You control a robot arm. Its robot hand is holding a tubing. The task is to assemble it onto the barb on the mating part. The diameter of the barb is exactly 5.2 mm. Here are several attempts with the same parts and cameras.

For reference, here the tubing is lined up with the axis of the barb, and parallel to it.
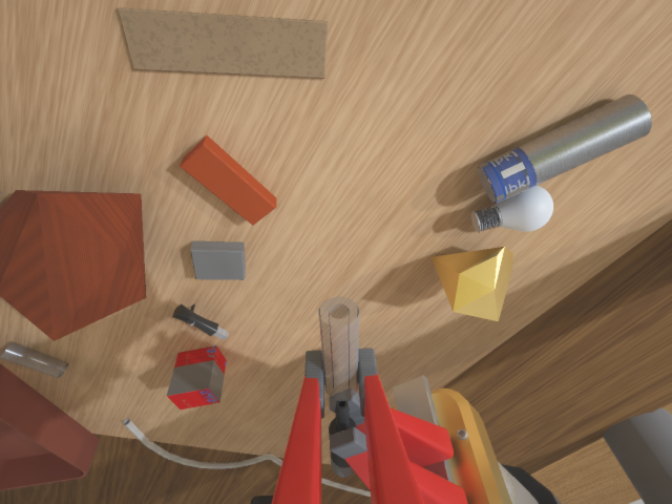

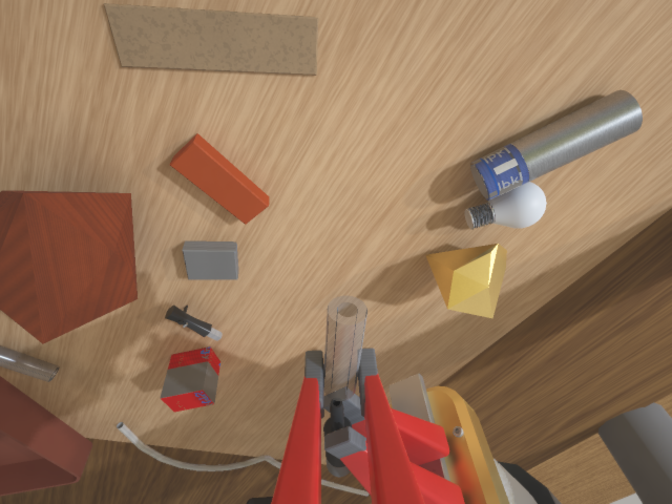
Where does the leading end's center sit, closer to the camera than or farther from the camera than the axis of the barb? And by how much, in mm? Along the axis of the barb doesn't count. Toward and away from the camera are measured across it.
0 mm
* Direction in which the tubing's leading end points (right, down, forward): [-0.05, 0.80, 0.60]

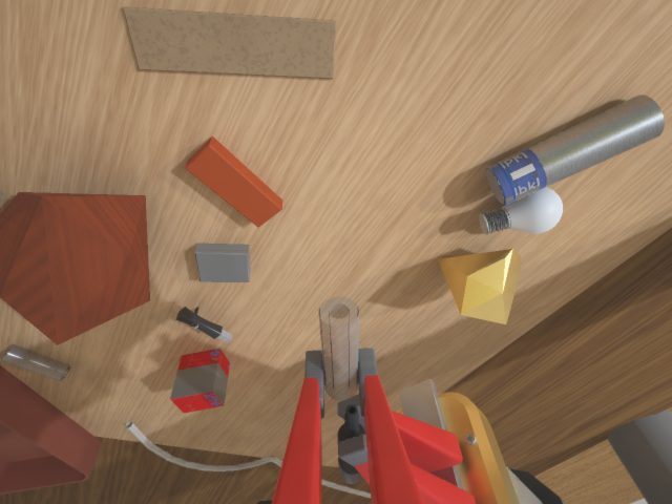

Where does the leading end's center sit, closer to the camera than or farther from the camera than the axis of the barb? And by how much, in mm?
3 mm farther
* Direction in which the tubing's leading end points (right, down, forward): [0.03, 0.79, 0.61]

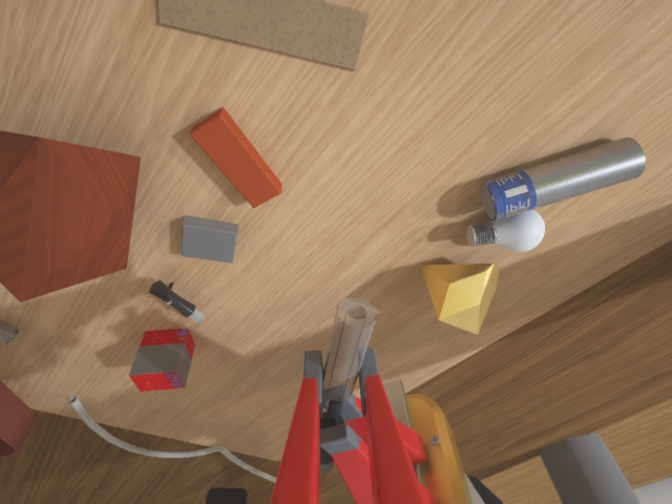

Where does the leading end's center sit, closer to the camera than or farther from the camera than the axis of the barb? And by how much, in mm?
0 mm
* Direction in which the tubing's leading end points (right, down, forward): [-0.14, 0.78, 0.60]

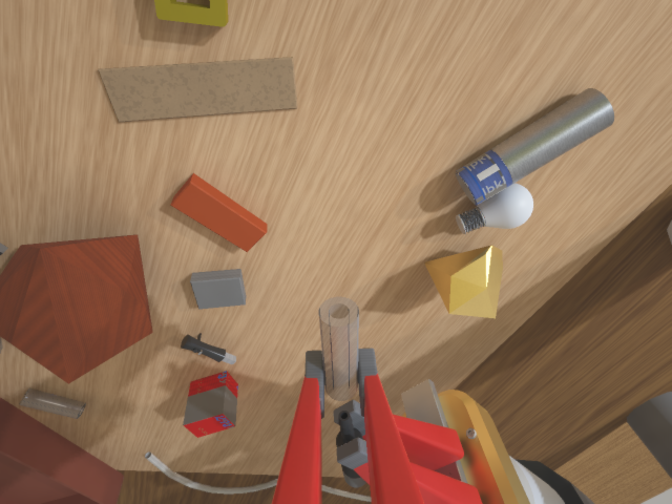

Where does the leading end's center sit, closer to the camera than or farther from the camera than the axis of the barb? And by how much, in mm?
1 mm closer
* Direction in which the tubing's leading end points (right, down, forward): [0.03, 0.79, 0.61]

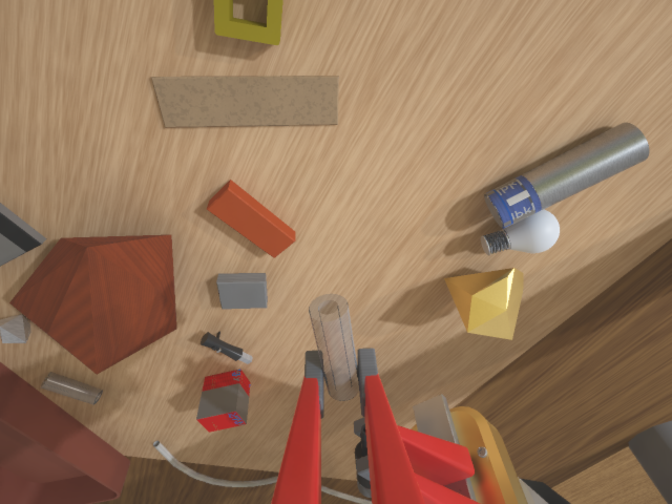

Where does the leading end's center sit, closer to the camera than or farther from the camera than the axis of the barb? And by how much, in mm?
0 mm
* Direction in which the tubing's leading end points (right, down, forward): [0.13, 0.82, 0.56]

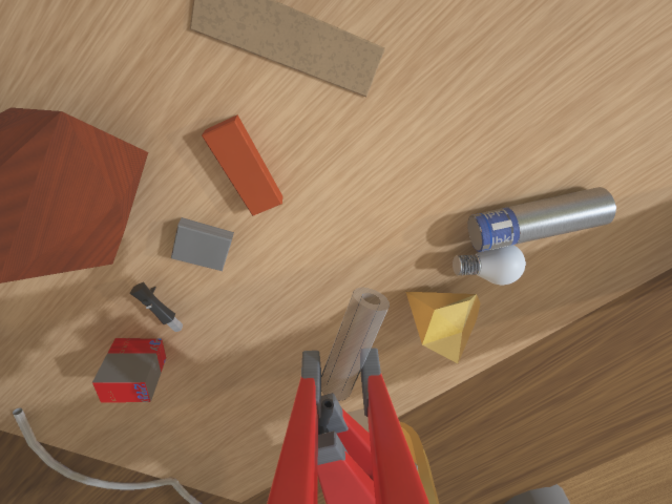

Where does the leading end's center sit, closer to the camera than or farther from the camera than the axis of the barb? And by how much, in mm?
0 mm
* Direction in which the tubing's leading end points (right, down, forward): [-0.29, 0.86, 0.42]
